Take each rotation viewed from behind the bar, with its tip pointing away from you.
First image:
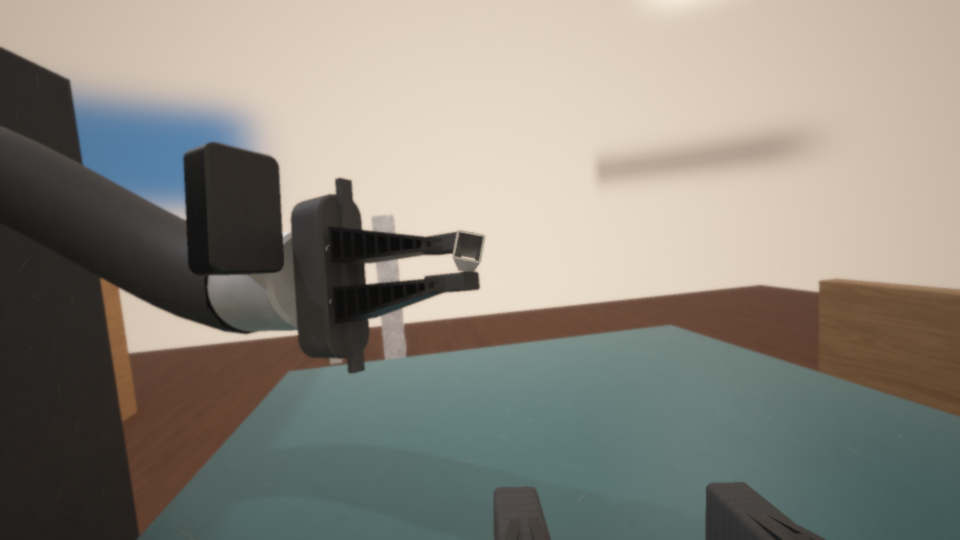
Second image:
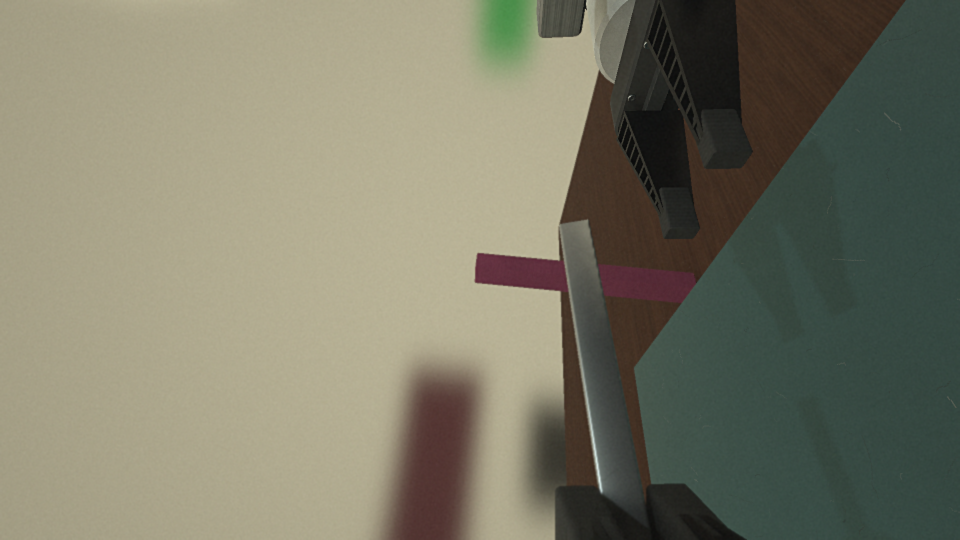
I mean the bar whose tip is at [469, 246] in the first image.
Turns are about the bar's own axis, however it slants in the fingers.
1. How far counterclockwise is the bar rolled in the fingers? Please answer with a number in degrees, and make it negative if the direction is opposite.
15
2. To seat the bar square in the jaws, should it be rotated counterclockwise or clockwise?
clockwise
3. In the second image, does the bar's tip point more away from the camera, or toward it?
away
